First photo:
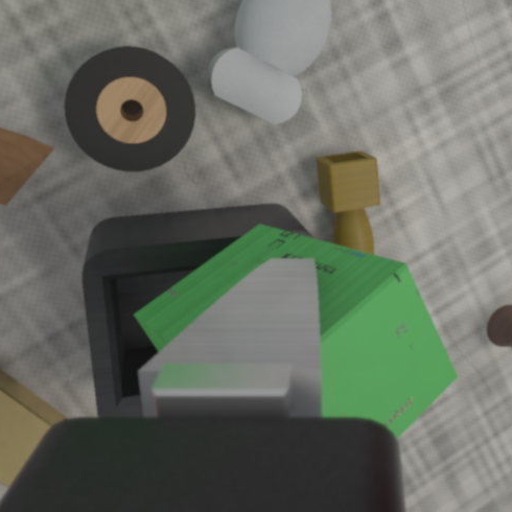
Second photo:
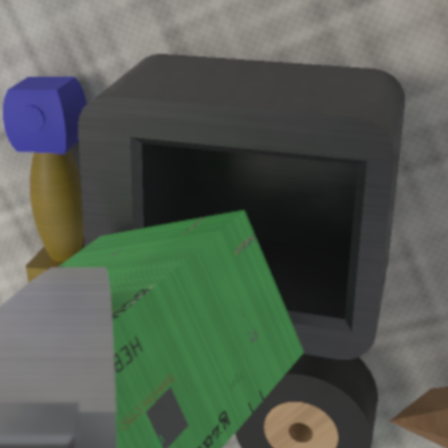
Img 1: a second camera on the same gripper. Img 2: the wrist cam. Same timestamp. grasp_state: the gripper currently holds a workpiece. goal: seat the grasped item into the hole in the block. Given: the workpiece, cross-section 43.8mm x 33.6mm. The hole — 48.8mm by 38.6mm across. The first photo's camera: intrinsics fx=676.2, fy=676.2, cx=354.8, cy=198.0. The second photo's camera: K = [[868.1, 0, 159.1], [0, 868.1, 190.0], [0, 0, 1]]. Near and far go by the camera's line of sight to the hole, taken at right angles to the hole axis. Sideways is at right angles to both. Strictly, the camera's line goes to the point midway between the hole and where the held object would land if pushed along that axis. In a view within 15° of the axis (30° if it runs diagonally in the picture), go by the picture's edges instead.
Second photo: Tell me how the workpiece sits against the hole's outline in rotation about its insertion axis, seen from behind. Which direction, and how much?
Counterclockwise, 25 degrees
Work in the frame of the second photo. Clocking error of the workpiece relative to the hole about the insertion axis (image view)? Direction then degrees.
CCW 25 deg
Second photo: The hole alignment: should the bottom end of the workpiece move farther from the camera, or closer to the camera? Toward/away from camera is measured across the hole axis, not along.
closer
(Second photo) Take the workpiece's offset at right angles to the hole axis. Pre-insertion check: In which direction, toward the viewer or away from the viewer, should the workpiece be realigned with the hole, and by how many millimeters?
Toward the viewer, 11.6 mm
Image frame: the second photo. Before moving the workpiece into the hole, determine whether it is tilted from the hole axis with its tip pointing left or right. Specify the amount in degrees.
right, 14 degrees
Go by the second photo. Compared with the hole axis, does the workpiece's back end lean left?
yes
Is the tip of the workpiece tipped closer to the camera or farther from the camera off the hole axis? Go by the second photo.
closer
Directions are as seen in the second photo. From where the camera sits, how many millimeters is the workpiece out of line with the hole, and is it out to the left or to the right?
3.0 mm, to the left
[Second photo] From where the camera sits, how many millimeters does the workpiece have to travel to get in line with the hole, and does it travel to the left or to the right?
3.0 mm, to the right
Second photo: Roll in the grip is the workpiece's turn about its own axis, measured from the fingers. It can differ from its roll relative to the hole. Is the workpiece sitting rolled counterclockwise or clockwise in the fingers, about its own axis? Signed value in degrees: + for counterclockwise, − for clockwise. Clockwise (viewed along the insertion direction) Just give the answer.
22
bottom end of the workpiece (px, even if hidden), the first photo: (226, 311)
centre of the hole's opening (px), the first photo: (199, 331)
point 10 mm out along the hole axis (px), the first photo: (202, 344)
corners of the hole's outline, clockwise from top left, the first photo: (109, 281), (275, 262), (280, 375), (122, 401)
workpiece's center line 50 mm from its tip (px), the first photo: (317, 360)
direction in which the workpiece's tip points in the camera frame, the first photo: [-0.58, -0.09, 0.81]
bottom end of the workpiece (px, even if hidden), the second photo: (198, 288)
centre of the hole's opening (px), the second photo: (241, 235)
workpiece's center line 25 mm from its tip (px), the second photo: (131, 349)
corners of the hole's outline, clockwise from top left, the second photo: (138, 146), (356, 168), (343, 324), (142, 293)
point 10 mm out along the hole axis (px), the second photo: (231, 255)
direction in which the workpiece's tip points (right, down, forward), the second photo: [0.58, -0.42, 0.70]
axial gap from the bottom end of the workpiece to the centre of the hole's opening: 10.3 mm
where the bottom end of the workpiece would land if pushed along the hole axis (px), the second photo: (210, 267)
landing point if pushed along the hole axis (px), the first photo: (221, 299)
